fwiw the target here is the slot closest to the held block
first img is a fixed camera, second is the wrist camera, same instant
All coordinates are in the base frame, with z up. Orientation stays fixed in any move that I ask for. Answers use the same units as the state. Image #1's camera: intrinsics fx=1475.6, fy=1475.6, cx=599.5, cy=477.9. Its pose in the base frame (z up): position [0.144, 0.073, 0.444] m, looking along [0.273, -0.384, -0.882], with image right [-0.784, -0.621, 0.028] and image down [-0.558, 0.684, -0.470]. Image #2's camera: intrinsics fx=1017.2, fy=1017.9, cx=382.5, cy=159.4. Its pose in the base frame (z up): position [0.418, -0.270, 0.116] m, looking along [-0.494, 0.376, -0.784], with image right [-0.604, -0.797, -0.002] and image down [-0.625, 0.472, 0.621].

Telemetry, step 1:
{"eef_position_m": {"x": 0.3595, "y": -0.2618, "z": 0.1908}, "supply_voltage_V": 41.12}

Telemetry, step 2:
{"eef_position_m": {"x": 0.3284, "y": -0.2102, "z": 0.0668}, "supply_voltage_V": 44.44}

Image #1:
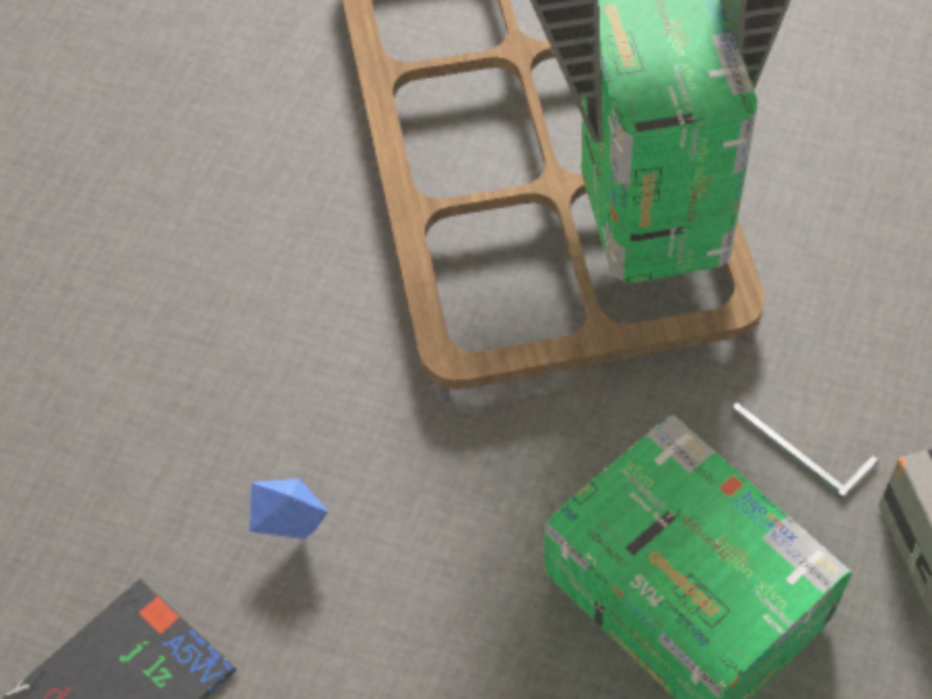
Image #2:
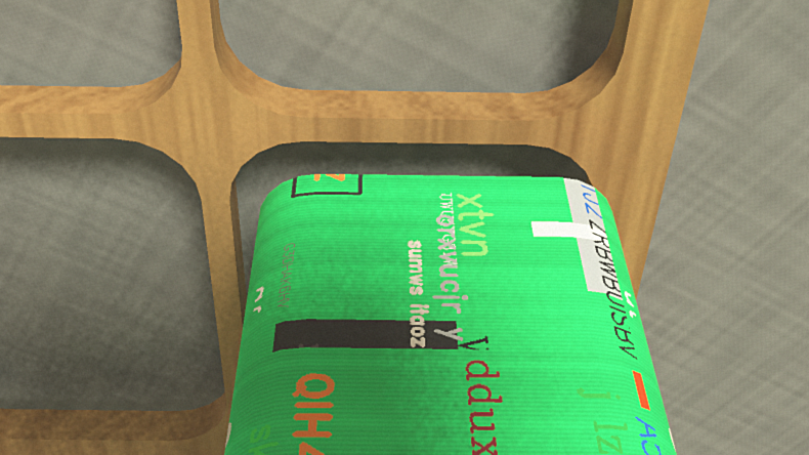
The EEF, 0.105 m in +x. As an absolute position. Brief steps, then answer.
Now at {"x": 0.3284, "y": -0.2102, "z": 0.0668}
Move by {"x": 0.1050, "y": 0.0000, "z": 0.0000}
x: 0.3284 + 0.1050 = 0.4334
y: -0.2102 + 0.0000 = -0.2102
z: 0.0668 + 0.0000 = 0.0668
Answer: {"x": 0.4334, "y": -0.2102, "z": 0.0668}
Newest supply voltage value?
44.44 V
